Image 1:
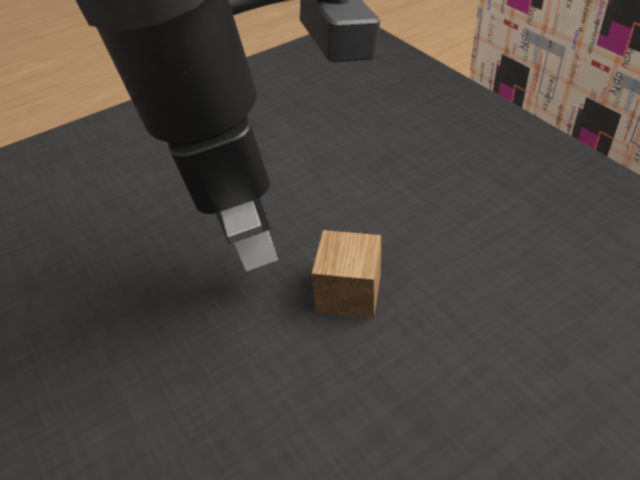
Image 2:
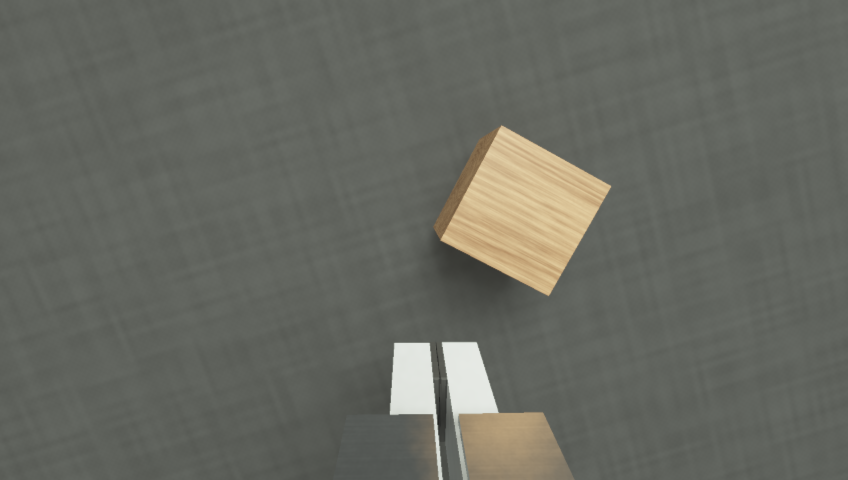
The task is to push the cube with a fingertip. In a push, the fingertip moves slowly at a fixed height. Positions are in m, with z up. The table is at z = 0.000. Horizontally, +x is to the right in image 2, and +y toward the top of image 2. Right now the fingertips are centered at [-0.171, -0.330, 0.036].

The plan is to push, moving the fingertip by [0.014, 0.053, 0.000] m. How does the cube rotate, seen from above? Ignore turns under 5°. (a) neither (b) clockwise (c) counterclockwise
b

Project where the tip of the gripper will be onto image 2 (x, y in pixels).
[475, 227]

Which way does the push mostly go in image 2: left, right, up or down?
up

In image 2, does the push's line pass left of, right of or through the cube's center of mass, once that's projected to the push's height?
Left of it

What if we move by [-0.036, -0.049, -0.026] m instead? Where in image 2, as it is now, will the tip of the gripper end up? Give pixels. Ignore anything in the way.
[348, 449]

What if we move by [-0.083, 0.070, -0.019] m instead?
[215, 178]

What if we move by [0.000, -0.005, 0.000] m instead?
[434, 382]

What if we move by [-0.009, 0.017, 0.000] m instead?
[410, 327]

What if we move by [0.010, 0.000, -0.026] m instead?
[454, 342]

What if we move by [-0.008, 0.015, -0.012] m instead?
[413, 322]
